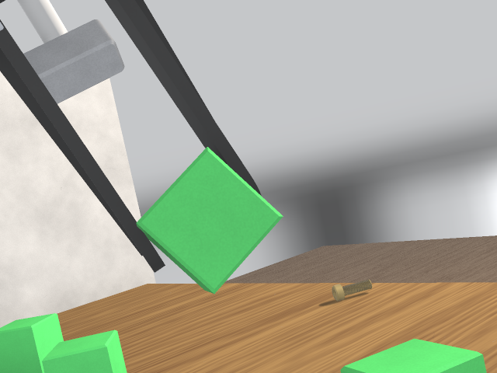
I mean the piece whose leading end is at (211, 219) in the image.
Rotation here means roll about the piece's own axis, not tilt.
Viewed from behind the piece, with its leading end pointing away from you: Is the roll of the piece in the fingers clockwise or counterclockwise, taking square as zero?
clockwise

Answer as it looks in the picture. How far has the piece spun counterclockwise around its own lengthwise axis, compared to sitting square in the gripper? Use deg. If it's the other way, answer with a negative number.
+14

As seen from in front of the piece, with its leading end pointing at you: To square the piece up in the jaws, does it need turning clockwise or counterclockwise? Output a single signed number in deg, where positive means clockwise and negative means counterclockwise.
+14

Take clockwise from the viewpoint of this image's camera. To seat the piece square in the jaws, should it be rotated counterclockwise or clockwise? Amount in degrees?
clockwise, 14 degrees
